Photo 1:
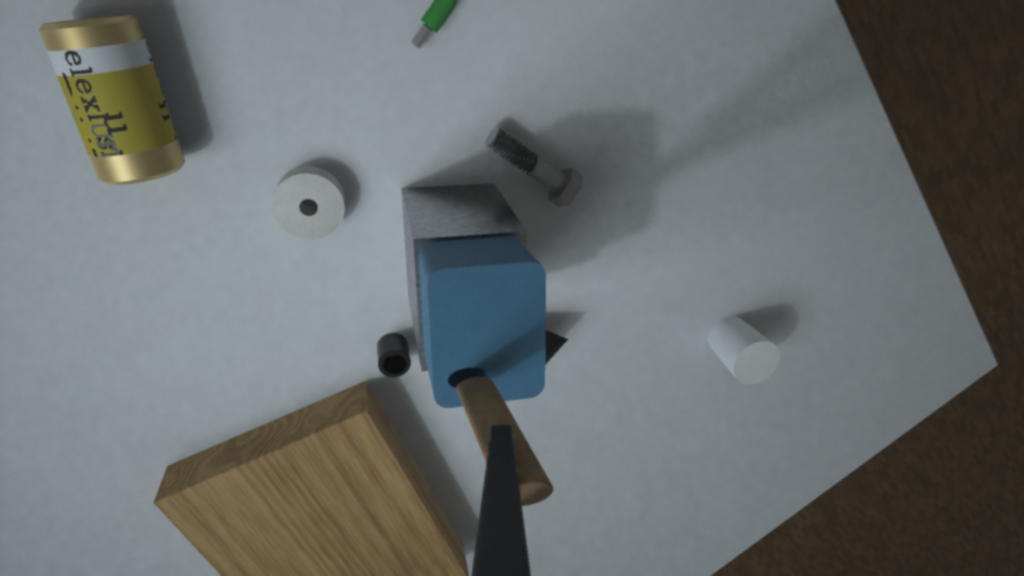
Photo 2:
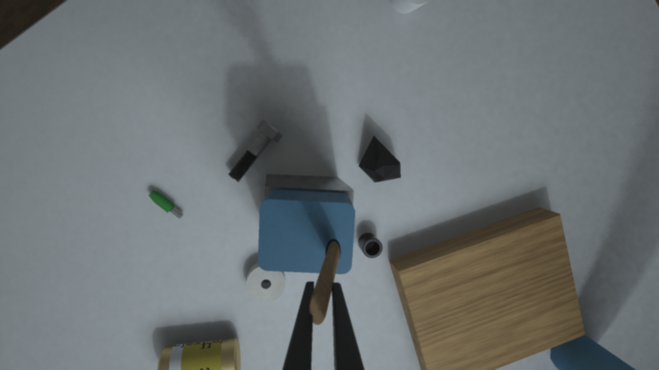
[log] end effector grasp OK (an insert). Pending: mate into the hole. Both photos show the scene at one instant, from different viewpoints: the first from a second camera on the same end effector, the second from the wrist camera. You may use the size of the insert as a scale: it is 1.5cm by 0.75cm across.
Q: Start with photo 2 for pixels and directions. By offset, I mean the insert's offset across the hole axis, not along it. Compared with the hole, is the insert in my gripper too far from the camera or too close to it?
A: It's too close to the camera.
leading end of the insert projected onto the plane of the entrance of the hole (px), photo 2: (333, 249)
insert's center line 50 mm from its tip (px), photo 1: (502, 443)
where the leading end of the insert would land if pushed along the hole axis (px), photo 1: (472, 378)
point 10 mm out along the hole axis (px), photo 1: (473, 390)
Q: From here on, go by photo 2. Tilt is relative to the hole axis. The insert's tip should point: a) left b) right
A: a
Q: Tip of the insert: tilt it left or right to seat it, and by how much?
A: Left by 7°
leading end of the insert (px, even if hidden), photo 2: (333, 253)
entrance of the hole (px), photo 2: (333, 251)
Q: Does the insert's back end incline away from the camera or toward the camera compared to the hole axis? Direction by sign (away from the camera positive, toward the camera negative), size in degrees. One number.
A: -2
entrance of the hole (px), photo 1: (469, 378)
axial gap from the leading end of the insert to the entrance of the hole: 6.4 mm
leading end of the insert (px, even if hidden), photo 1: (475, 385)
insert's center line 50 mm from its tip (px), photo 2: (325, 282)
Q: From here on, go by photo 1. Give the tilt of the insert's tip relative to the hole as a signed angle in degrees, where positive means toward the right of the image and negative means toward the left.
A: -3°
